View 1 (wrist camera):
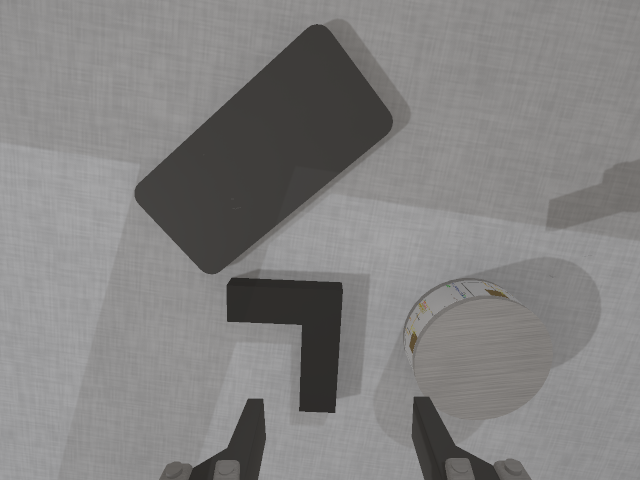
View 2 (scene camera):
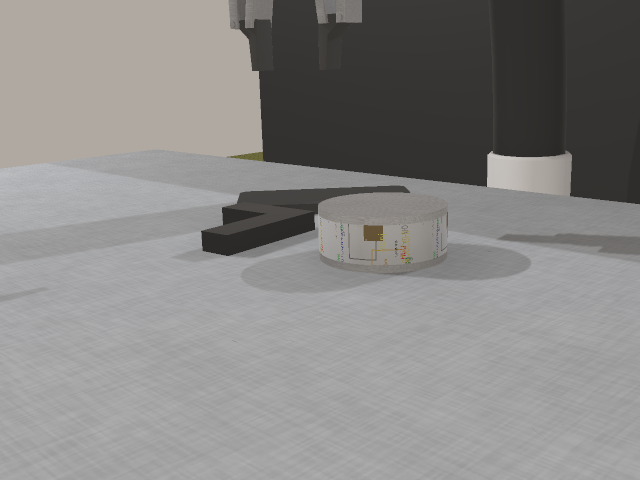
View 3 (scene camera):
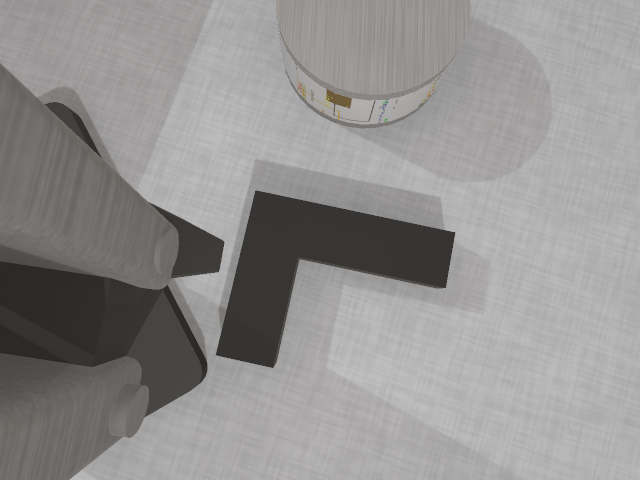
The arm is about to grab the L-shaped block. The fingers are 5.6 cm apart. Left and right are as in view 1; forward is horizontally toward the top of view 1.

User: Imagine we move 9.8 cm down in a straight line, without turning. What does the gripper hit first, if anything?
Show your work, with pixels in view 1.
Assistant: Path of the gripper's tip: [338, 418] to [332, 307]
Height above the table: 12.1 cm to 2.4 cm
Nothing is in the way.
Answer: Nothing
